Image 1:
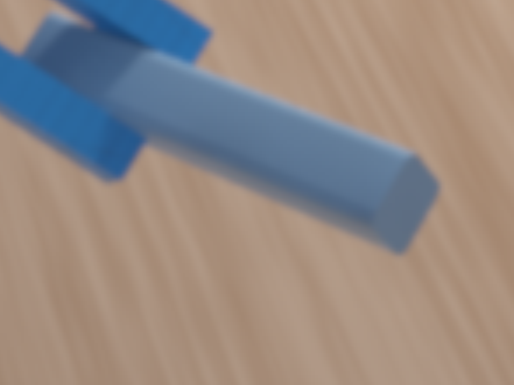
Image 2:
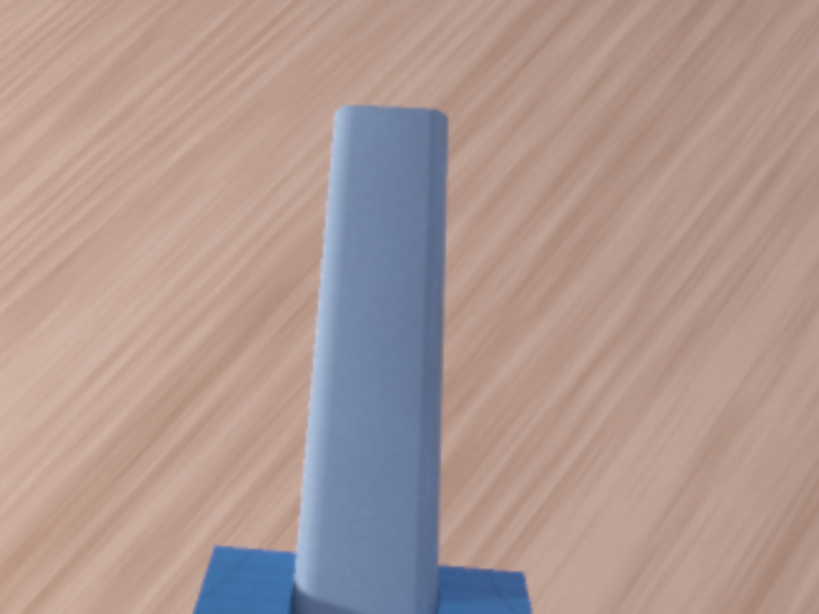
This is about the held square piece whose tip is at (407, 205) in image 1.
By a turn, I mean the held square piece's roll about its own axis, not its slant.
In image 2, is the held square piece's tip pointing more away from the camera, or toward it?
away
